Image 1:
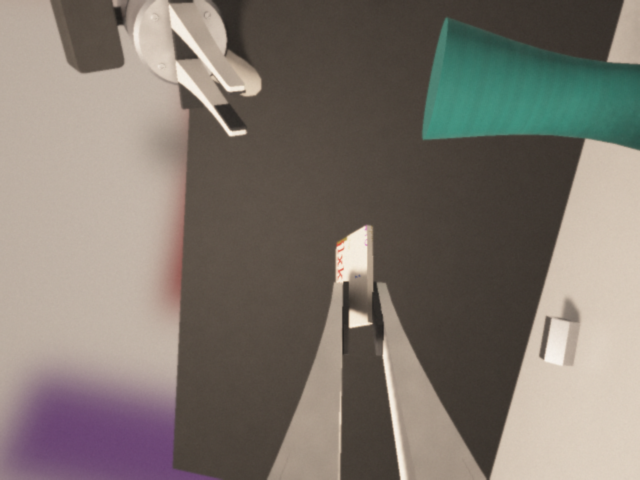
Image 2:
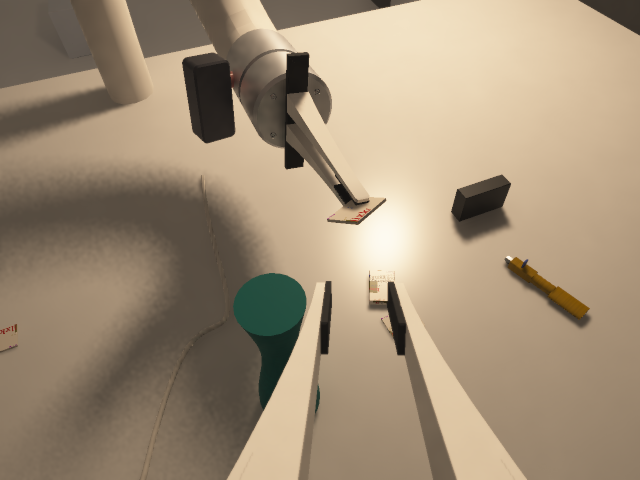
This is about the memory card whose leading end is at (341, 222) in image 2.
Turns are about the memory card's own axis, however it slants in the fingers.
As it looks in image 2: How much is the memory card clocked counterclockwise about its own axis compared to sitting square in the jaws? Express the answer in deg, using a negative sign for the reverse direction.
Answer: 25

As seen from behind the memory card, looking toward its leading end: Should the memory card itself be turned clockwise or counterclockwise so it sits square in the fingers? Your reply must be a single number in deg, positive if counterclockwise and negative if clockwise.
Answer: 25

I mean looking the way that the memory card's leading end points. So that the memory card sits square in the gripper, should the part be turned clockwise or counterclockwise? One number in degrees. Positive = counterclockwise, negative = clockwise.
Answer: 25
